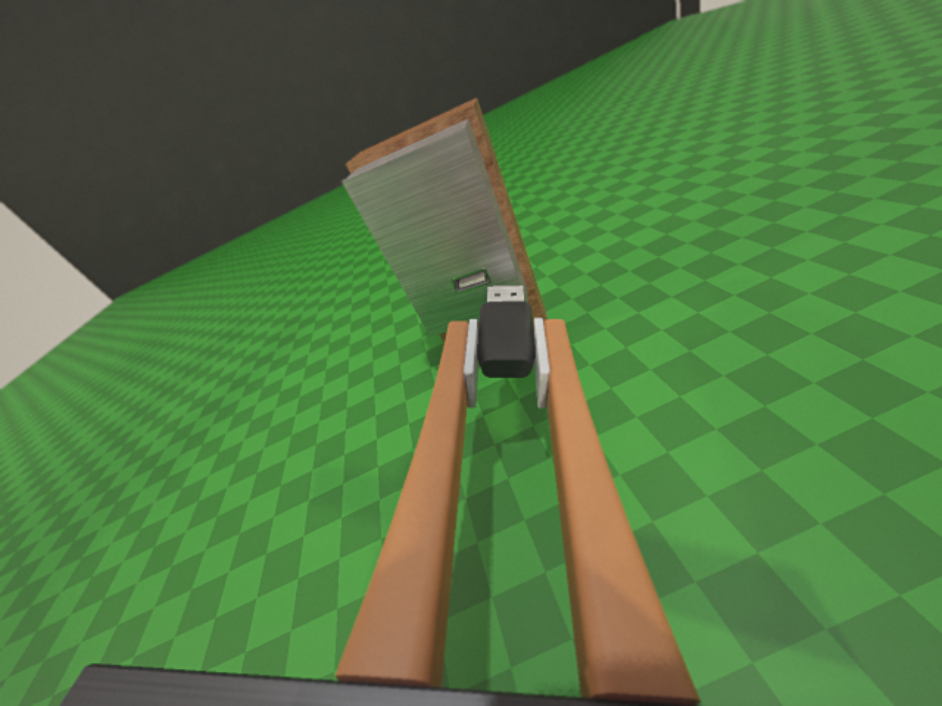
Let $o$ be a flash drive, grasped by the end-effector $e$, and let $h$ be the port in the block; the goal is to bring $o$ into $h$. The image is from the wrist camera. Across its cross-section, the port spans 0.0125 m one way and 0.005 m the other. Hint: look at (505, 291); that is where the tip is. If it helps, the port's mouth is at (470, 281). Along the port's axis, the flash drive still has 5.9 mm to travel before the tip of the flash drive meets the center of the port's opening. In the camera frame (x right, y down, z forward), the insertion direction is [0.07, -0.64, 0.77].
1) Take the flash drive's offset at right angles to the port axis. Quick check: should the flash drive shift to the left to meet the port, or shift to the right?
It should shift to the left.
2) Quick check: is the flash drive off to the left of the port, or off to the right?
It's off to the right.
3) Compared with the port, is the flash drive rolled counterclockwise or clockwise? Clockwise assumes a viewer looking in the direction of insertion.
clockwise
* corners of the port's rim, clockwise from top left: (452, 280), (484, 270), (489, 282), (457, 292)
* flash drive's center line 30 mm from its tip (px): (506, 347)
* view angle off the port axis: 29 degrees
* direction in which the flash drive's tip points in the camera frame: [0.06, -0.65, 0.76]
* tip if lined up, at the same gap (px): (469, 289)
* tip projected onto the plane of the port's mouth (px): (505, 282)
